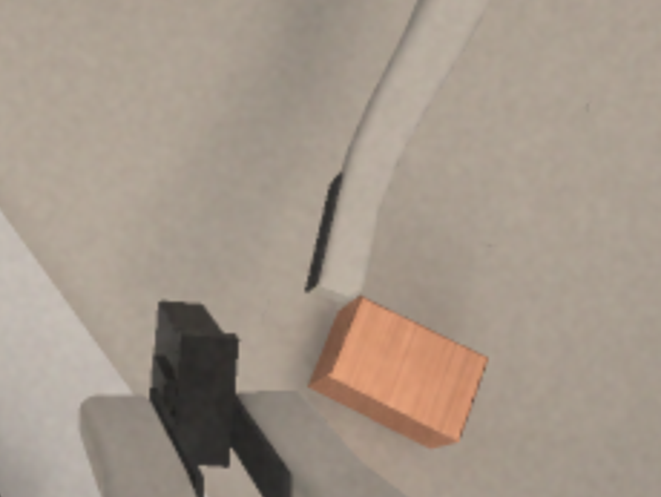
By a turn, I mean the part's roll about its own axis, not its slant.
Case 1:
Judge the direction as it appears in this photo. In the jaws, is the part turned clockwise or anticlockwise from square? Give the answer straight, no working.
Clockwise

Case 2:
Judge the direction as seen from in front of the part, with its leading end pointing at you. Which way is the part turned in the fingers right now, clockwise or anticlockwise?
Anticlockwise
